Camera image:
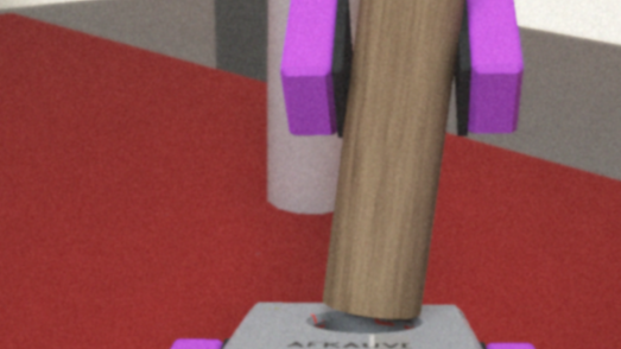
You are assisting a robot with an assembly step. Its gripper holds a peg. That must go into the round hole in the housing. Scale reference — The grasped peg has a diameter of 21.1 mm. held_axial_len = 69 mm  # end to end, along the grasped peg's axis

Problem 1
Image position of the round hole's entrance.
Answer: [364, 320]
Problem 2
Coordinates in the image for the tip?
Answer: [372, 306]
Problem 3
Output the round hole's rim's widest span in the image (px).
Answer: 103 px
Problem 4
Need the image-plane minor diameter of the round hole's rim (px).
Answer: 21 px
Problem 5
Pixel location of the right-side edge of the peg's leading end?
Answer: [420, 313]
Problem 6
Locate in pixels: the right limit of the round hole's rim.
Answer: [416, 321]
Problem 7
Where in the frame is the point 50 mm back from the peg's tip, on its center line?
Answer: [403, 69]
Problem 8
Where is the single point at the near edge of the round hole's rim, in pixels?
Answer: [364, 331]
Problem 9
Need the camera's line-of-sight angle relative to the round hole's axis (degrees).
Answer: 78°
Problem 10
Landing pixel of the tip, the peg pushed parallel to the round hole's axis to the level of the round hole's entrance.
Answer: [371, 316]
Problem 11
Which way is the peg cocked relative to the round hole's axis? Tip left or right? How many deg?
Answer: Left, 6°
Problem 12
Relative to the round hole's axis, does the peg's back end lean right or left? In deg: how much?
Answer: Right, 6°
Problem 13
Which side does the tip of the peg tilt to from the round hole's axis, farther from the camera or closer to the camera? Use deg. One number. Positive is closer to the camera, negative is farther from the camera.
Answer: -1
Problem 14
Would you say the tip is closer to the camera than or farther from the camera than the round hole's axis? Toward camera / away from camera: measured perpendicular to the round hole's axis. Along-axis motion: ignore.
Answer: Farther
